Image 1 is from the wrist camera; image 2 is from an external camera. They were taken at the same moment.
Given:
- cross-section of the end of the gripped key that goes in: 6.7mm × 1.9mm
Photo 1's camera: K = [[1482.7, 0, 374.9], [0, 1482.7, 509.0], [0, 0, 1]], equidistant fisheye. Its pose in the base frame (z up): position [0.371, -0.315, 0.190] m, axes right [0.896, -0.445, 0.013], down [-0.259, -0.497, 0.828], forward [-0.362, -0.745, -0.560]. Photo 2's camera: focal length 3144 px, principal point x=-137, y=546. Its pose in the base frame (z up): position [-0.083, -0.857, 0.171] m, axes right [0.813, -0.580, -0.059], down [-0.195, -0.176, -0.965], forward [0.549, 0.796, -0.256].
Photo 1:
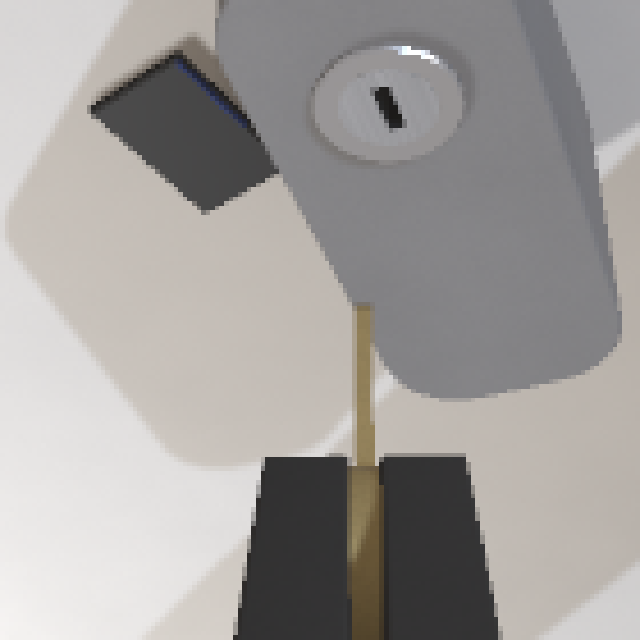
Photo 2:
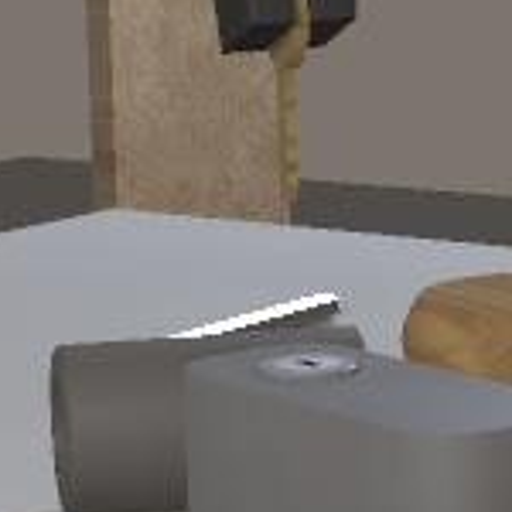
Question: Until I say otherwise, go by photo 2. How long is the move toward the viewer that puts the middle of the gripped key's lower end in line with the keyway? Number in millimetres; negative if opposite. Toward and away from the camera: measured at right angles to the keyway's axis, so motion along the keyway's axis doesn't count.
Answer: -3

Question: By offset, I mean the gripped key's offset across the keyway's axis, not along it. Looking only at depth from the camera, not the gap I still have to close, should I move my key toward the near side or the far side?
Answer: Toward the far side.

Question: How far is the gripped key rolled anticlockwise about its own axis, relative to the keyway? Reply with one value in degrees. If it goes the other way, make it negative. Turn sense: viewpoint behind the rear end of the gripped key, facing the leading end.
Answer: -19

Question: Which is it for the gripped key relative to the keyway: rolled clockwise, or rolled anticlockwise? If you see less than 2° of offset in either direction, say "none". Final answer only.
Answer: Clockwise

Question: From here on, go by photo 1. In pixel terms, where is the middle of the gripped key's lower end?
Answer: x=363, y=309

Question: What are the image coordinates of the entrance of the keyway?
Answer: x=389, y=108

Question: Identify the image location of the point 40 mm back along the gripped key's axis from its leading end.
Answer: x=366, y=618

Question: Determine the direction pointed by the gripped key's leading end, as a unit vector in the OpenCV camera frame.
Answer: [-0.01, -0.83, 0.56]

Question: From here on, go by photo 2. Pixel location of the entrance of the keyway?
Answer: x=307, y=363

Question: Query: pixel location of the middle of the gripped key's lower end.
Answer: x=289, y=200

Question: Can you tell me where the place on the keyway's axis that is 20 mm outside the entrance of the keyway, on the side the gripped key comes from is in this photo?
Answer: x=305, y=259

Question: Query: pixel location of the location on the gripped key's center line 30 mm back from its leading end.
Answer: x=285, y=38

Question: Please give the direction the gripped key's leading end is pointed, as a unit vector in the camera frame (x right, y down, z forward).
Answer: [0.06, 0.97, 0.25]

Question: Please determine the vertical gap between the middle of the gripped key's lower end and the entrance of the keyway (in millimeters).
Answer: 32 mm

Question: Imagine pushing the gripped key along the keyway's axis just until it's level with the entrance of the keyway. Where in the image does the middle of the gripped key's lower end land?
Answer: x=293, y=367

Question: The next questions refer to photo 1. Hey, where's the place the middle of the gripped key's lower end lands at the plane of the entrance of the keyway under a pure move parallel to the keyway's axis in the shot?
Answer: x=361, y=123

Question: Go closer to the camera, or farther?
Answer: Closer.

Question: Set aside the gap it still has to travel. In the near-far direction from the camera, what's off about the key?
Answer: It's too far from the camera.
